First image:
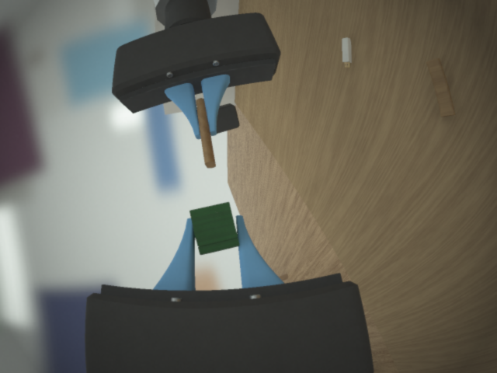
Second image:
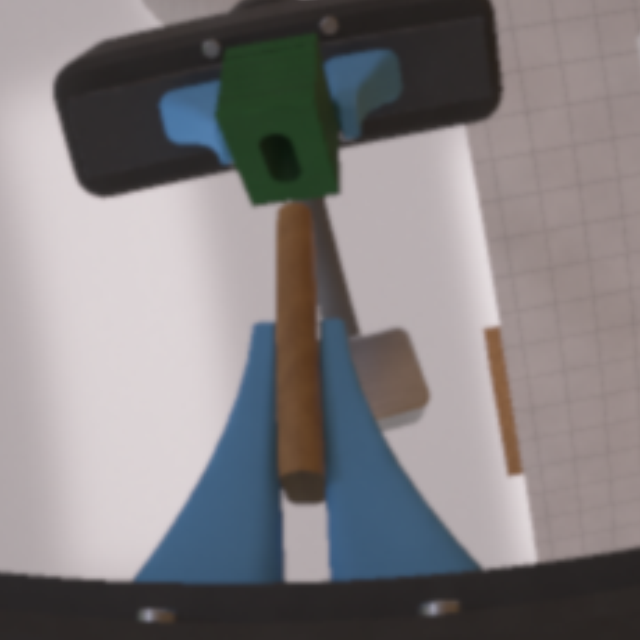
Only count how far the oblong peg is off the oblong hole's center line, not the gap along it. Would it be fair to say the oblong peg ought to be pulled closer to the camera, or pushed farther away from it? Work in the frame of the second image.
pushed

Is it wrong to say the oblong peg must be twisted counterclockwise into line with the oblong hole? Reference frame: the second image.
No

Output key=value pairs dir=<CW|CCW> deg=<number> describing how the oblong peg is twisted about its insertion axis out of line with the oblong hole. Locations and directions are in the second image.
dir=CW deg=8

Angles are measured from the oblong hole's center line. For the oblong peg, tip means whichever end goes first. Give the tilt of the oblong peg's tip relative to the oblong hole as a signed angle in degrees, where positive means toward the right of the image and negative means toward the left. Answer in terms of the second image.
-2°

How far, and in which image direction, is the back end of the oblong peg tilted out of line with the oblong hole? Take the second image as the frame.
2° to the right

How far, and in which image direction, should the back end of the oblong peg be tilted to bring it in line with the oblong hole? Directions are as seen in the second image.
2° to the left

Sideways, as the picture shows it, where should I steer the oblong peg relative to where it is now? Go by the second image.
Further left

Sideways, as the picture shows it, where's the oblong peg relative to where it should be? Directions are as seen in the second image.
Too far right

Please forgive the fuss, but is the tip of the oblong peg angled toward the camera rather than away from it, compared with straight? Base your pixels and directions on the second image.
No
